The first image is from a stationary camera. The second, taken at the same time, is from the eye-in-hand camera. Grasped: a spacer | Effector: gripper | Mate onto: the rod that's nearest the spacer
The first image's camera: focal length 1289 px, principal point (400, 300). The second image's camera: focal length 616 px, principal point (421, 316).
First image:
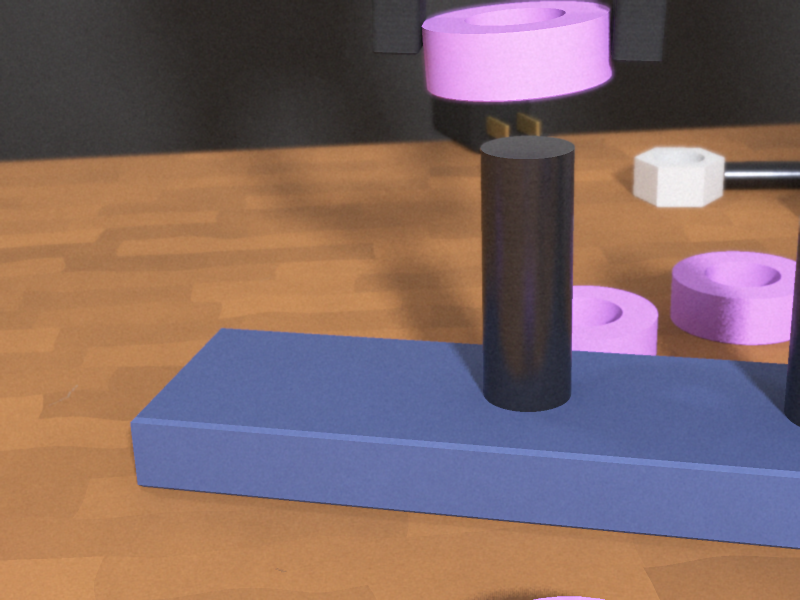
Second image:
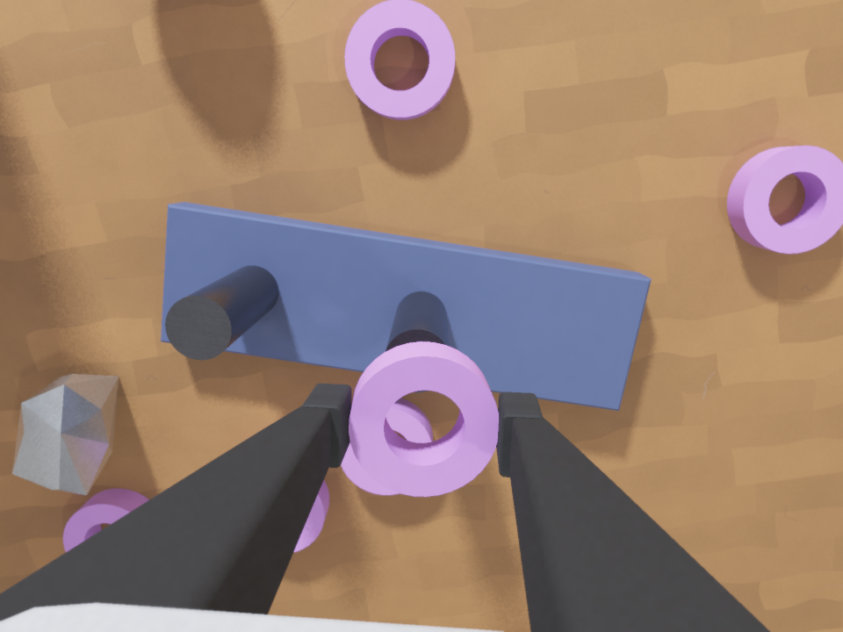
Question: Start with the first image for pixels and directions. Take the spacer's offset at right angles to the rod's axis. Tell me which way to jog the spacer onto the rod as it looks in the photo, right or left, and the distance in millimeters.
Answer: Right, 1.6 millimeters
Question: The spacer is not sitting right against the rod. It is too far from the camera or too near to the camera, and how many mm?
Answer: Too far from the camera, by 9.1 mm.
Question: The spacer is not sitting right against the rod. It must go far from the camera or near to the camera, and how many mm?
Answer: Near to the camera, by 9.1 mm.
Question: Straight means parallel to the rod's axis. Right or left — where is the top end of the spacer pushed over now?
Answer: It is pushed over to the left.
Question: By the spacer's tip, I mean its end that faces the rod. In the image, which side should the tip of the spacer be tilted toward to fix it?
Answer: Left
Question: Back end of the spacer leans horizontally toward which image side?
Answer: Left
